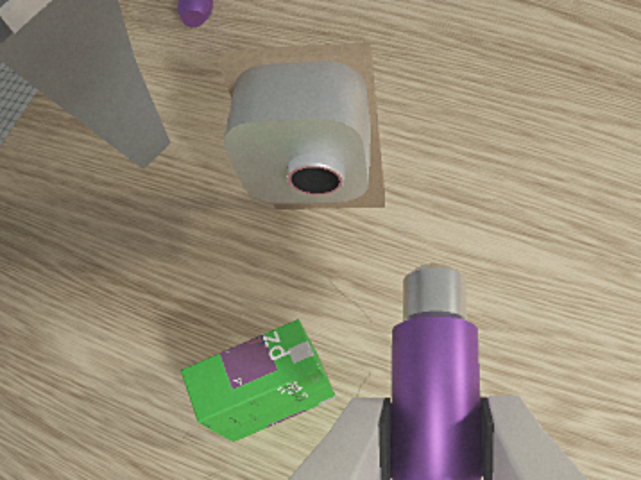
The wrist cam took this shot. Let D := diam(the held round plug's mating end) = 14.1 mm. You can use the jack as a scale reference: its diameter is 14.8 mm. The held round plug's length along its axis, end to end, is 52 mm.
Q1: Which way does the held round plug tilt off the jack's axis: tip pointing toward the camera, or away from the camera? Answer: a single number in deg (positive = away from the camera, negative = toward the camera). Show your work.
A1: If it were straight, the held round plug would be seen about 66° from end-on
It's seen about 66° from end-on
Its tail end leans 66 - 66 = 0°
Answer: 0
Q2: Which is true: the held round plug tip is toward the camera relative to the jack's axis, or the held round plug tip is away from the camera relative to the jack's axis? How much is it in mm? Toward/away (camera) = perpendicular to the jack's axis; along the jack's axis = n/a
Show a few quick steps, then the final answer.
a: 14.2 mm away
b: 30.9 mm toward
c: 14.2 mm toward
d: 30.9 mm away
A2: Tip at x=434, y=272, jack at x=315, y=180
Gap along the axis ≈ 42.9 mm
Pushed straight in, it lands at x=430, y=121
Its miss has a component of 63.3 px toward the camera
Scale that way ≈ 2.05 px/mm
Offset = 63.3 / 2.05 = 30.9 mm
Answer: b
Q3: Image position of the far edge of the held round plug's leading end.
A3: x=431, y=281
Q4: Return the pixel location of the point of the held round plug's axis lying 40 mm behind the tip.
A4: x=436, y=450
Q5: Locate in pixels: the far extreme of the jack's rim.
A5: x=316, y=193
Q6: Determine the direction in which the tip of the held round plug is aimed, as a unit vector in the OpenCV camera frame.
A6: [-0.01, -0.92, 0.40]
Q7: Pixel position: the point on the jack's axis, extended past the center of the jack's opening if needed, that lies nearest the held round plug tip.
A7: x=305, y=316
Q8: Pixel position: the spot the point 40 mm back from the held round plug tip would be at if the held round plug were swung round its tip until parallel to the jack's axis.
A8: x=438, y=451
